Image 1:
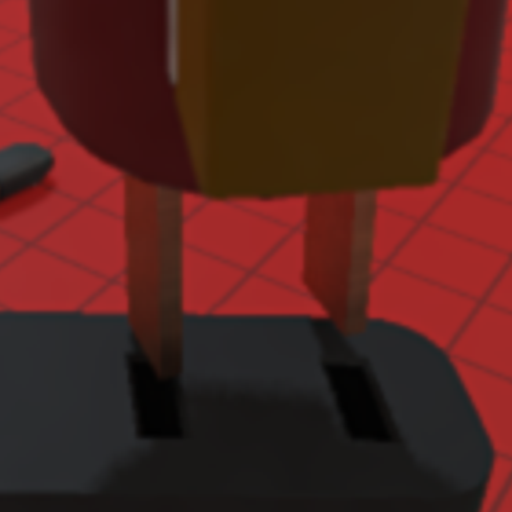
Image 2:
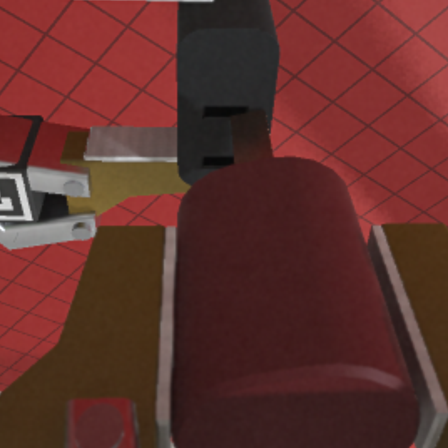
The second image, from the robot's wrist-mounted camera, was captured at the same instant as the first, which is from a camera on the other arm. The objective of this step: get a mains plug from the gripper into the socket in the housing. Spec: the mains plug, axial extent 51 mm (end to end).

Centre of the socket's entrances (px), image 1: [257, 395]
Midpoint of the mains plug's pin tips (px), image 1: [245, 330]
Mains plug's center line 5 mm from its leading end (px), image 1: [246, 268]
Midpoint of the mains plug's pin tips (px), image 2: [254, 141]
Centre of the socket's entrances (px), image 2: [224, 138]
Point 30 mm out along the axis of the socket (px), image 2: [234, 286]
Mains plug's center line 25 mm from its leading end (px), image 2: [270, 249]
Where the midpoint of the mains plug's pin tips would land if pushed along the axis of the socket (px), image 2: [254, 138]
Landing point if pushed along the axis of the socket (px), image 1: [243, 340]

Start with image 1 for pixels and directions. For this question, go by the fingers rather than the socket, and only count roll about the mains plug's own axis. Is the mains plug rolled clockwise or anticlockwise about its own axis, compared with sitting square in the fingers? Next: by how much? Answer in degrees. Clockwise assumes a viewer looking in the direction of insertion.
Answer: 14° anticlockwise

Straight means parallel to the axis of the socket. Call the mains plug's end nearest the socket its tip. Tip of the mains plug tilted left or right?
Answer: Right

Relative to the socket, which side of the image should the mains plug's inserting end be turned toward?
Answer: Left

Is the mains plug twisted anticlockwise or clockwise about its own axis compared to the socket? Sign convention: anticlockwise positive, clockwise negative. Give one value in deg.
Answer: 14

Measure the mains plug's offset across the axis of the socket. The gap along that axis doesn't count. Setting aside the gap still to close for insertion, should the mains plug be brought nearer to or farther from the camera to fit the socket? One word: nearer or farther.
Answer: nearer

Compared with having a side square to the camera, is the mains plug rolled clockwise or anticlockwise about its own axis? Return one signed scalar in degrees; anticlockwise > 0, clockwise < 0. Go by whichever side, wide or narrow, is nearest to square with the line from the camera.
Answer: 25

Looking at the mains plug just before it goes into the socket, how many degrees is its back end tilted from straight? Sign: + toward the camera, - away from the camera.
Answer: +2°

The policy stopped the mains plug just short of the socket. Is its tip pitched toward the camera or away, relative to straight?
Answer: Its tip is pitched away from the camera.

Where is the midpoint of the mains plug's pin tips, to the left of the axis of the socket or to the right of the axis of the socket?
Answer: Left

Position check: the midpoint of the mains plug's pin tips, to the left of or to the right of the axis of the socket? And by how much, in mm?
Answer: 1.4 mm left
